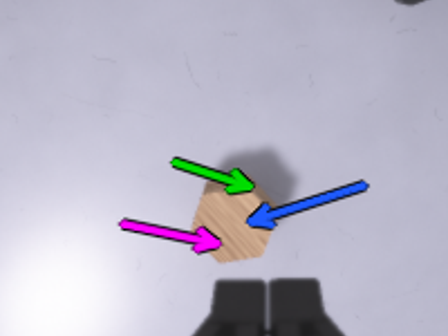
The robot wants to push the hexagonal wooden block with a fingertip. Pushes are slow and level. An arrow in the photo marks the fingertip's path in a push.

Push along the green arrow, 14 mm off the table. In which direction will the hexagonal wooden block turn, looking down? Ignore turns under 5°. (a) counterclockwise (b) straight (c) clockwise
c

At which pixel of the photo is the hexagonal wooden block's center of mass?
(233, 218)

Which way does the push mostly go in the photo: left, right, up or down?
right

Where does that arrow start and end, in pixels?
From (174, 162) to (248, 186)
